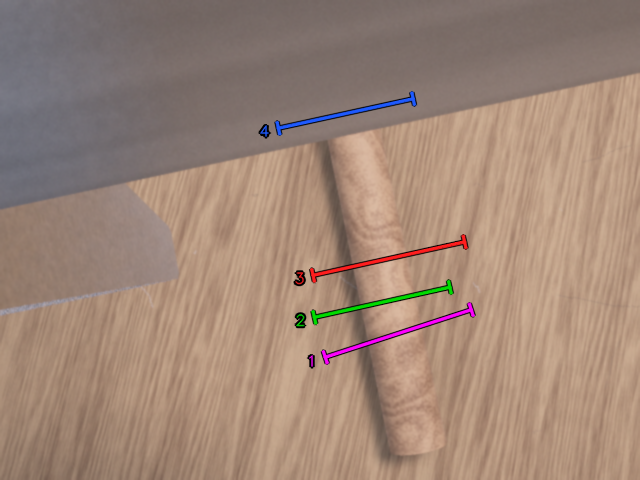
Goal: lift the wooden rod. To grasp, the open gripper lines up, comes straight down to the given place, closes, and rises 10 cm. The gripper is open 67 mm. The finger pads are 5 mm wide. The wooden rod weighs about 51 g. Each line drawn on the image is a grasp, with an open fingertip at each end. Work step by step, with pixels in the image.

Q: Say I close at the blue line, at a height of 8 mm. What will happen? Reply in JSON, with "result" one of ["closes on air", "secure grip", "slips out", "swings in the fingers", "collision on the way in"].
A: Open fingertips: [278, 128] and [413, 98]
Way in: clear.
The fingers overlap it by 17 mm from their tips.
Width at the pads: 25 mm
Once gripped, the pads press on it head-on.
Weight: about 51 g
Center of mass: [379, 261], 74 mm horizontally from the middle of where it's gripped
The pads can hold that.
Answer: {"result": "secure grip"}
